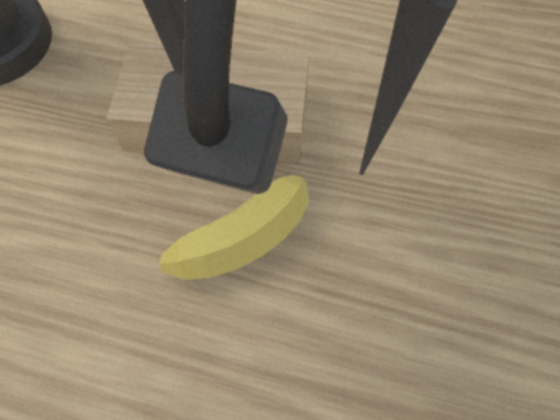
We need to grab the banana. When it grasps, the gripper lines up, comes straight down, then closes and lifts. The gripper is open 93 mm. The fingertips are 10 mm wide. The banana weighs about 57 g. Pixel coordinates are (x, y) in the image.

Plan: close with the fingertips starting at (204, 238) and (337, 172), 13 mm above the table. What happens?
A finger hits the banana on the way in.
